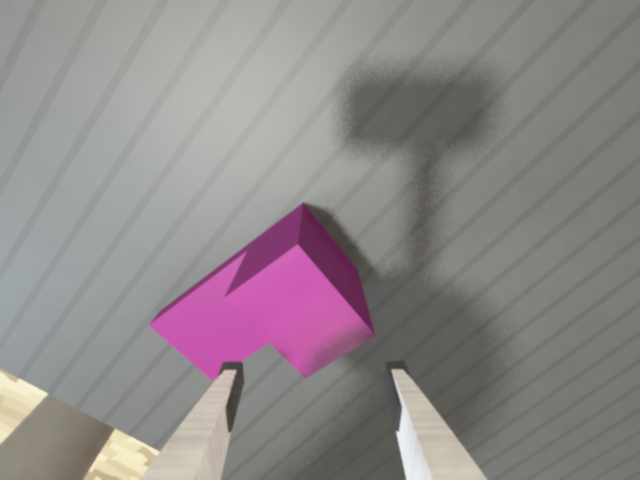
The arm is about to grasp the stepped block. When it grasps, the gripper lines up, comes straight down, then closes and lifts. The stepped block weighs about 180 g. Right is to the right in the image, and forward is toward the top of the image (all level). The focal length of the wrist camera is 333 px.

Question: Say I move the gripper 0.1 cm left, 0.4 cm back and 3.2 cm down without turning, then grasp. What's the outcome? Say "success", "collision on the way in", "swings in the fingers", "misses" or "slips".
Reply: slips

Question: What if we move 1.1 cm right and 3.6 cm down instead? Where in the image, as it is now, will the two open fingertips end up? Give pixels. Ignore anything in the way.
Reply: [277, 323] and [391, 323]

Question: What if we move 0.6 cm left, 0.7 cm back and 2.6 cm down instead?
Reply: [242, 346] and [361, 346]

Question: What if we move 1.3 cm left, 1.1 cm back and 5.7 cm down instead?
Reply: [242, 318] and [344, 318]

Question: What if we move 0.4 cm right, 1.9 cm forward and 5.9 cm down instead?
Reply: [268, 273] and [374, 273]

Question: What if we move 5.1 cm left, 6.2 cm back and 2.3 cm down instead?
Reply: [170, 429] and [279, 428]

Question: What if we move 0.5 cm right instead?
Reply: [254, 372] and [394, 372]

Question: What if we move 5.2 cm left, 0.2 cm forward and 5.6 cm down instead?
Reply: [174, 301] and [279, 301]

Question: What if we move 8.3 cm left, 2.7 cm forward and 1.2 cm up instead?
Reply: [7, 341] and [174, 341]
